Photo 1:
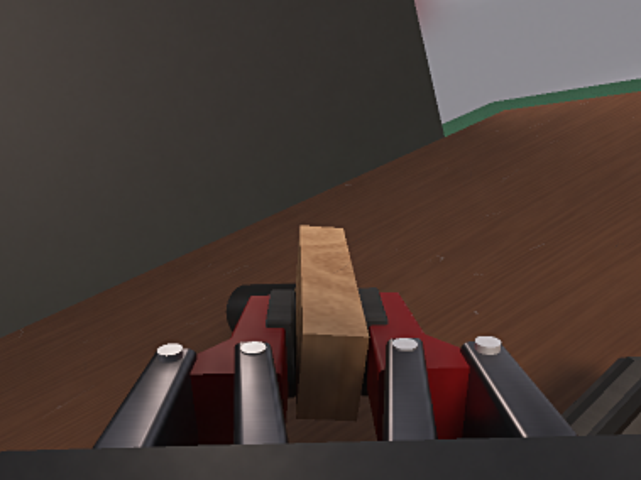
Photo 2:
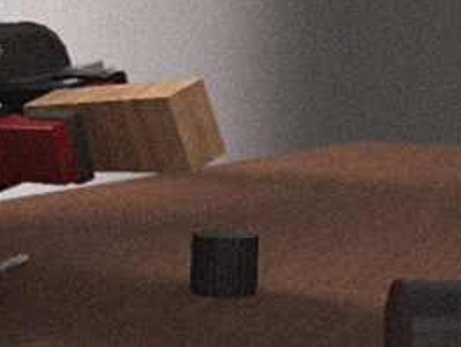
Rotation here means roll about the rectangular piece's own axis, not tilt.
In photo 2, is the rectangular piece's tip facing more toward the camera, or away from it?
Toward
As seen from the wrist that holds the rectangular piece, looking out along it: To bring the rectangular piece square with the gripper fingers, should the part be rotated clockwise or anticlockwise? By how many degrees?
Anticlockwise, 6°
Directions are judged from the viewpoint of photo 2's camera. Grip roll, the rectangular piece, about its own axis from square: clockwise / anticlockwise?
Anticlockwise
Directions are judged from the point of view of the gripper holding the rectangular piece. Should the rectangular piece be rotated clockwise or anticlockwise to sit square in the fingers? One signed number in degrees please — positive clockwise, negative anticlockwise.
-6
